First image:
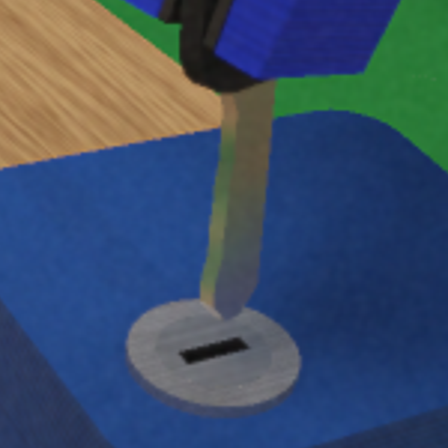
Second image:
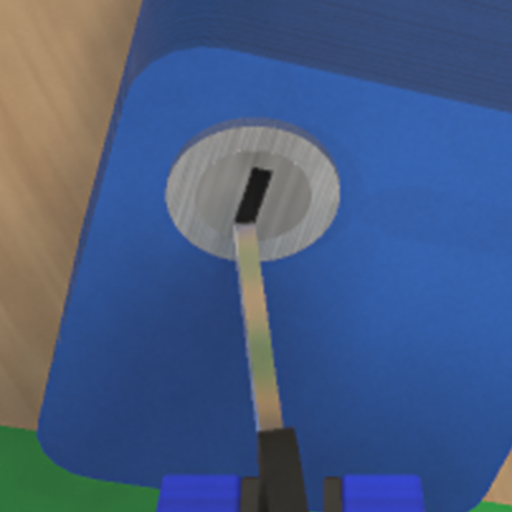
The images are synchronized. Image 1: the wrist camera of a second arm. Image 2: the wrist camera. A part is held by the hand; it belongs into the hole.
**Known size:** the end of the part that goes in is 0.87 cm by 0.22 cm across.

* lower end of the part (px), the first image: (225, 314)
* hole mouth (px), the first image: (213, 350)
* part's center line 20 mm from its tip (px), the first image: (237, 165)
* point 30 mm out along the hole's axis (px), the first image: (248, 143)
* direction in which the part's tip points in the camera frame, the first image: [-0.06, 0.84, 0.55]
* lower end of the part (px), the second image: (243, 231)
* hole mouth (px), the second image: (253, 196)
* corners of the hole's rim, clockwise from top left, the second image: (252, 166), (273, 170), (254, 225), (233, 221)
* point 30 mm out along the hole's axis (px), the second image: (249, 401)
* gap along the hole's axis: 6 mm
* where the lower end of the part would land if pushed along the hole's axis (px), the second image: (244, 195)
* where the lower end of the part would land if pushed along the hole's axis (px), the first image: (218, 355)
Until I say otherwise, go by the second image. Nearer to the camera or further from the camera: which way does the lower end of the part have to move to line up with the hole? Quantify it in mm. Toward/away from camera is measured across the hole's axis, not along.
0 mm
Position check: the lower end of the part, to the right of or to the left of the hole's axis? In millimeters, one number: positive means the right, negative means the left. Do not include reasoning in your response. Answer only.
-1
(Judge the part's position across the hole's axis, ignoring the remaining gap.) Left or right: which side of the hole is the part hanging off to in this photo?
left
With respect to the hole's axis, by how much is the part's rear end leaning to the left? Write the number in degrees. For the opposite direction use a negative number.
-7
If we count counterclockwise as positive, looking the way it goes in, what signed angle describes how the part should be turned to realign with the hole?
-17°
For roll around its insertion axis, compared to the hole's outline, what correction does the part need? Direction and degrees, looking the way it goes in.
Clockwise 17°
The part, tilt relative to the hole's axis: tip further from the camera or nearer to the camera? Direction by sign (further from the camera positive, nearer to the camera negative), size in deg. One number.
-2
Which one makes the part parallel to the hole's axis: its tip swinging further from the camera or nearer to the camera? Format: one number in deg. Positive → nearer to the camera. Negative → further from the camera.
-2
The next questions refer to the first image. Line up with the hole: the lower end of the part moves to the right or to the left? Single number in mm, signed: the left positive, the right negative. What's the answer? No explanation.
1
